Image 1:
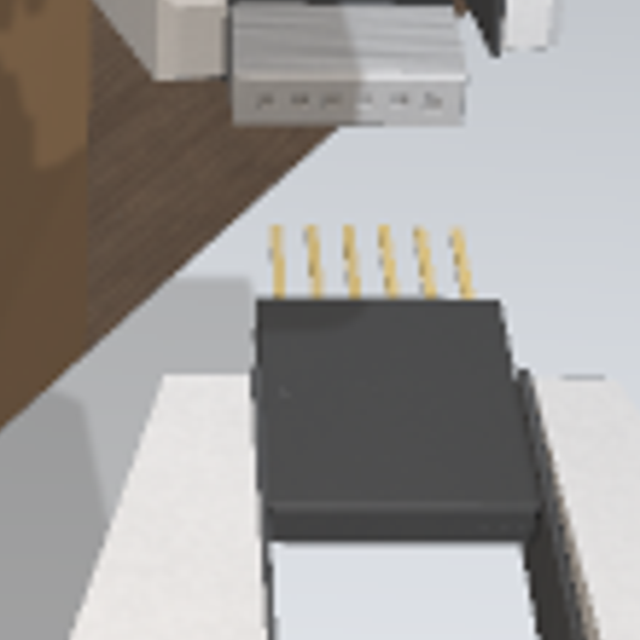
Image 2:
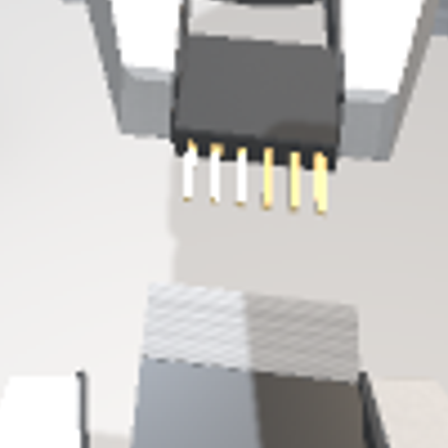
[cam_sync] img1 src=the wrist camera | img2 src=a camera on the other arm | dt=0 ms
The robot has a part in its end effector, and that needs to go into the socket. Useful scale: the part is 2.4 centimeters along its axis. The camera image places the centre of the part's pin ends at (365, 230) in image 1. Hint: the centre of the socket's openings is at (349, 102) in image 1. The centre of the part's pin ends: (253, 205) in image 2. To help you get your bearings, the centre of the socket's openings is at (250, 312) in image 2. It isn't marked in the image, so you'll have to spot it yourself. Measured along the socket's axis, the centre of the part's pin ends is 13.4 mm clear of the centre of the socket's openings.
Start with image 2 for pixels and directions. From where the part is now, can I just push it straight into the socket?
Yes. It's lined up and straight, so push it straight in.
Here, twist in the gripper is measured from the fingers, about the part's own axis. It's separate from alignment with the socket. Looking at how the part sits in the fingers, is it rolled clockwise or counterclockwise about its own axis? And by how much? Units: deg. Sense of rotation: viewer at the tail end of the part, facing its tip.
0 degrees
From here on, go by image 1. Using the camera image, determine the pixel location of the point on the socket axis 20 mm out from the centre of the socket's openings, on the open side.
(374, 300)
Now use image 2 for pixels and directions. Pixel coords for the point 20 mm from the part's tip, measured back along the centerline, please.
(257, 75)
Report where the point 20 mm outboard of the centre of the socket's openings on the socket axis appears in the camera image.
(255, 159)
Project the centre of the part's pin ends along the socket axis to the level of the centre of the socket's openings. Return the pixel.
(250, 312)
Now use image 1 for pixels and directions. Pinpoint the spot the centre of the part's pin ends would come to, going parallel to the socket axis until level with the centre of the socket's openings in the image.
(349, 102)
